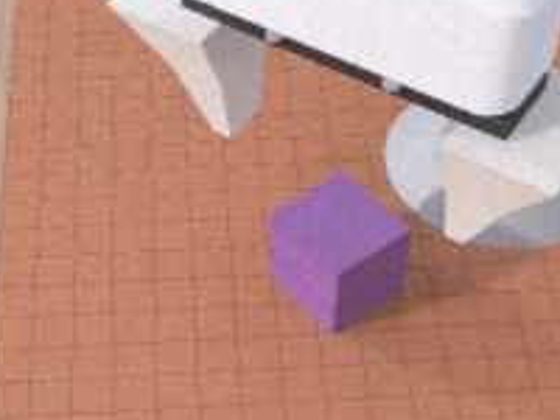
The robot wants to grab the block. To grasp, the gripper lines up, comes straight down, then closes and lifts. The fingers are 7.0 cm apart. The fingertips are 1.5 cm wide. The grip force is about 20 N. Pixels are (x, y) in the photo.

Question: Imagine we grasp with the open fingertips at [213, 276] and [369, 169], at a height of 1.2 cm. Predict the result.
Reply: It's held firmly, and lifts cleanly.
